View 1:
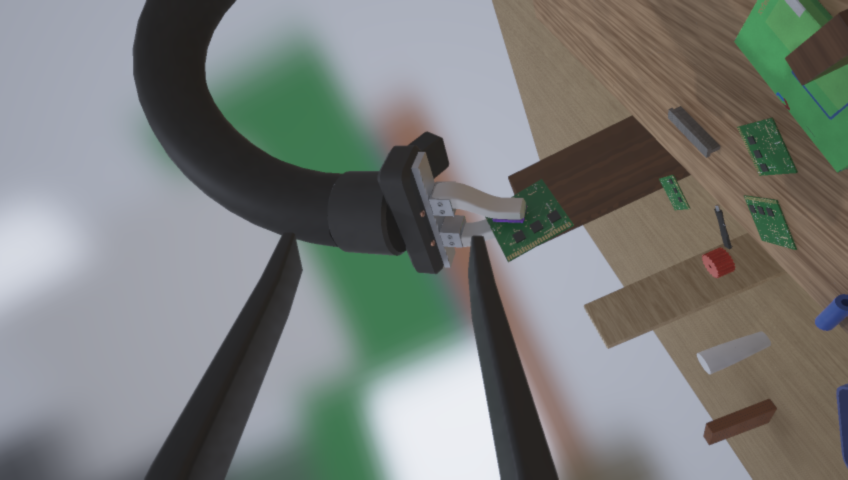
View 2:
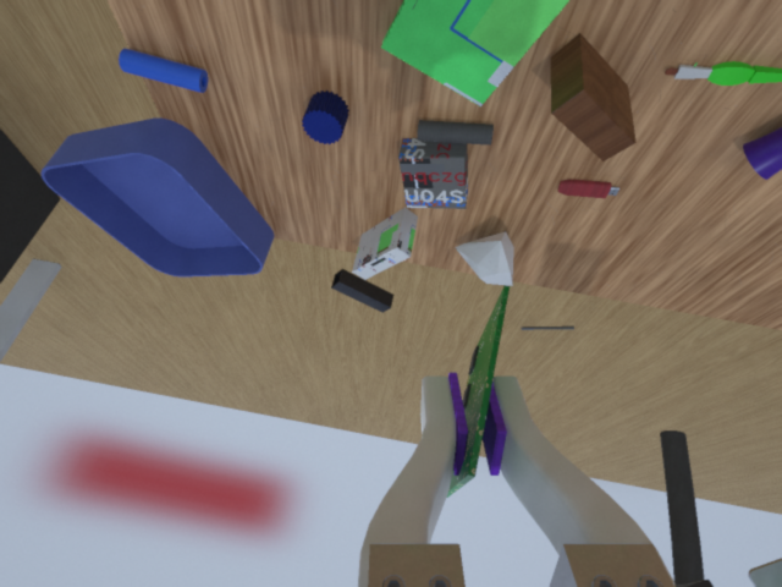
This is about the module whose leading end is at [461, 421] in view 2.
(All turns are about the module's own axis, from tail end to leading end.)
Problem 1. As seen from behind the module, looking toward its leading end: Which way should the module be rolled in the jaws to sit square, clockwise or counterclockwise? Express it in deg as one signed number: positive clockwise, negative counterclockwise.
-16
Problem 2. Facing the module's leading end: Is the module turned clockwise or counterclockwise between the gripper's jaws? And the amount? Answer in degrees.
16° counterclockwise
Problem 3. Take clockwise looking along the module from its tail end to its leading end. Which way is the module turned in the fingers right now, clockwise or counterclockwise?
Clockwise
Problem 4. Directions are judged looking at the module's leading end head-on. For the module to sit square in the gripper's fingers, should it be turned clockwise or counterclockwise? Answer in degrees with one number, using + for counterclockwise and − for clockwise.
-16
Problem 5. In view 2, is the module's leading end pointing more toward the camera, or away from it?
Away
